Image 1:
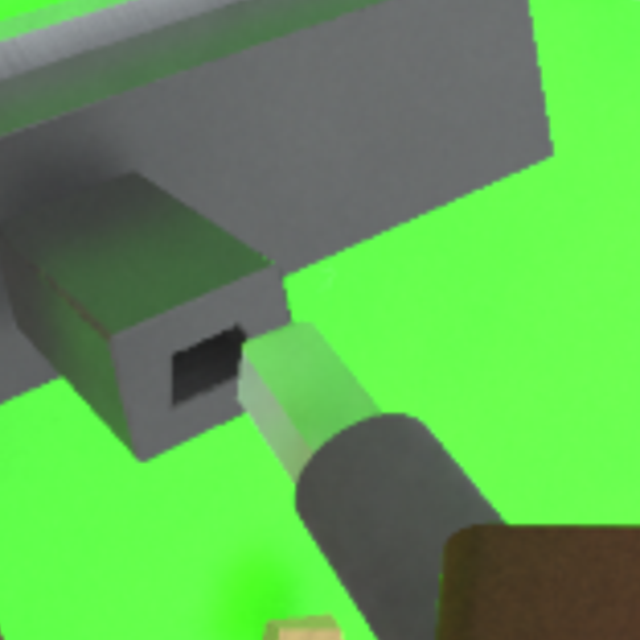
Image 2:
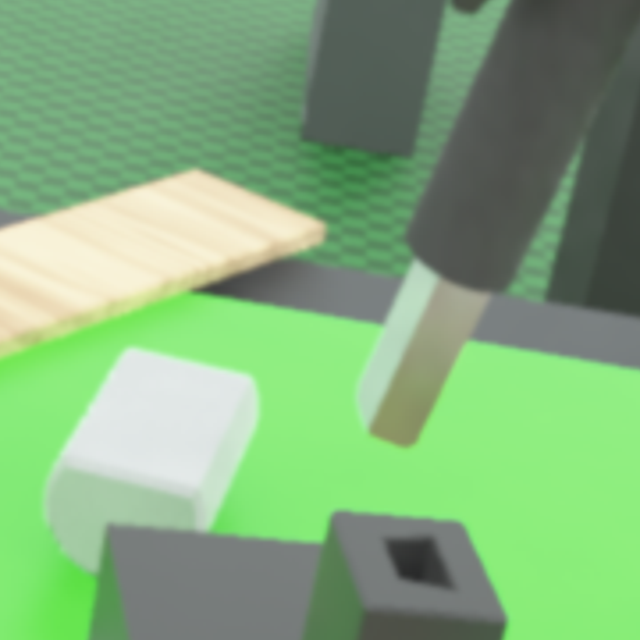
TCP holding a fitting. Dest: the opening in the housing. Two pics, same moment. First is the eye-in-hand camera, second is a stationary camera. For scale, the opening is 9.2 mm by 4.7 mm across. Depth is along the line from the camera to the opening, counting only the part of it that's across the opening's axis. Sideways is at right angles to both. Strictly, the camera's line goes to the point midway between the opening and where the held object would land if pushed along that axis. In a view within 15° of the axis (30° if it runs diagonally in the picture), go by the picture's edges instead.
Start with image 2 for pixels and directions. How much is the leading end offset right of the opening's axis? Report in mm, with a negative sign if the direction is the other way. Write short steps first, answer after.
Leading end at (379, 423), opening at (417, 560)
Gap along the axis ≈ 12.6 mm
Pushed straight in, it lands at (352, 546)
Its miss has a component of 66.7 px left
Scale that way ≈ 11.4 px/mm
Offset = 66.7 / 11.4 = 5.9 mm
=> -5.9

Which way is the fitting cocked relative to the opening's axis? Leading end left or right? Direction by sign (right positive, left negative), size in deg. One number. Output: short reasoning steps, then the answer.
Leading end at (379, 423)
30 mm back along its center line: (518, 128)
If it were straight, that would be at (451, 103)
The difference has a component of 70.9 px right
At about 12.52 px/mm, that's 70.9 / 12.52 = 5.7 mm
Its back end leans asin(5.7 / 30) = 11° that way, so its leading end points left
=> -11

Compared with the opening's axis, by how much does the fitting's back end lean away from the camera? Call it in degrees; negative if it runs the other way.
-2
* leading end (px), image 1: (274, 348)
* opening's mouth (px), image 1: (212, 363)
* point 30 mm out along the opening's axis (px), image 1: (375, 503)
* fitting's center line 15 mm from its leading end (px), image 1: (350, 452)
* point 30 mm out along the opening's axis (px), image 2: (490, 256)
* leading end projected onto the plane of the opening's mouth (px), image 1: (214, 301)
